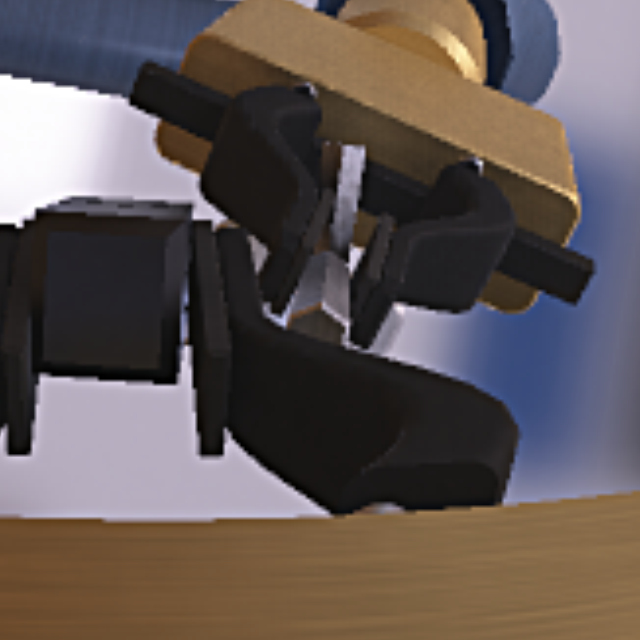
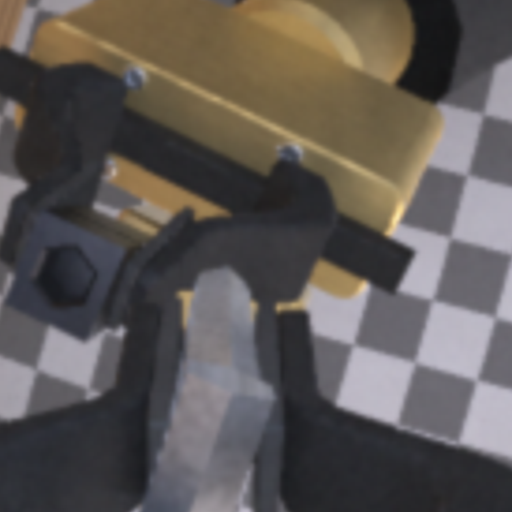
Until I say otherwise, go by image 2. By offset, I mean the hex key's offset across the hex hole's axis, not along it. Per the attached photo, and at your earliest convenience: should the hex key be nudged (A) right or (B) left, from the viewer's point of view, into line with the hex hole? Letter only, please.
B
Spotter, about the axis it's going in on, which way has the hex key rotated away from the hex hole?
Counterclockwise
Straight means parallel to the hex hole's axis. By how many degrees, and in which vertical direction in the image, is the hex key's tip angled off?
3° up
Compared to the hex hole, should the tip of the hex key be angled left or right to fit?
Right.
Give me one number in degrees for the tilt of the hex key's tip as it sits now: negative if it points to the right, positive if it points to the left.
+6°
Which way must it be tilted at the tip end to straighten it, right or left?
right
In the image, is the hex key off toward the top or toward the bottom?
Bottom
